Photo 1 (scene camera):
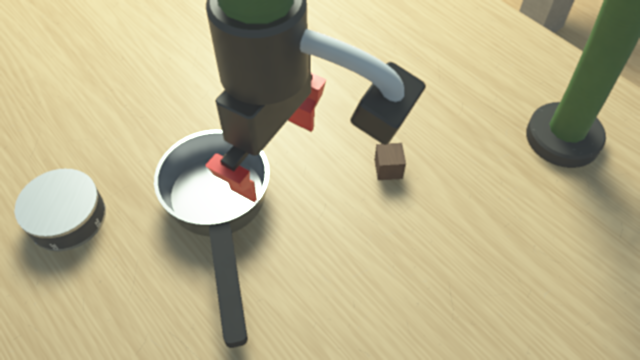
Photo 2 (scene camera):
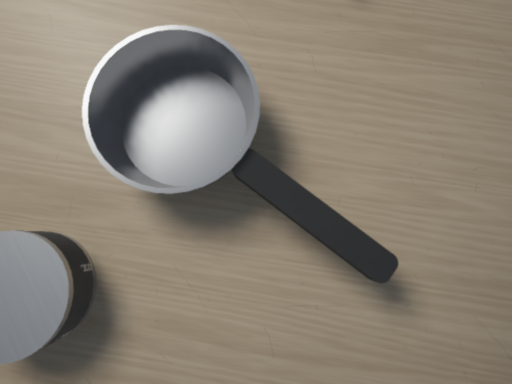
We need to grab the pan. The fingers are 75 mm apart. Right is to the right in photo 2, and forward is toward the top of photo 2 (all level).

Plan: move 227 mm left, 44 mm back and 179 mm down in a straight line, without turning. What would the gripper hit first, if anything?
The can
